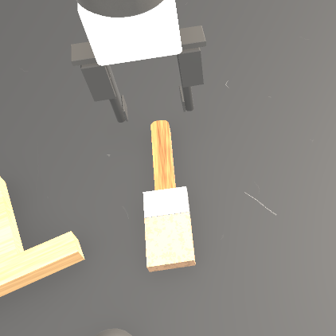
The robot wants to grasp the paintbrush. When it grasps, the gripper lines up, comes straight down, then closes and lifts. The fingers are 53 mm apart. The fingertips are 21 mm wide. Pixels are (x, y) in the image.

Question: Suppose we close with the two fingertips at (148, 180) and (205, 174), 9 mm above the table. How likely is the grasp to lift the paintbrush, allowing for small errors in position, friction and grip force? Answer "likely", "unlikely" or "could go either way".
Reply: likely
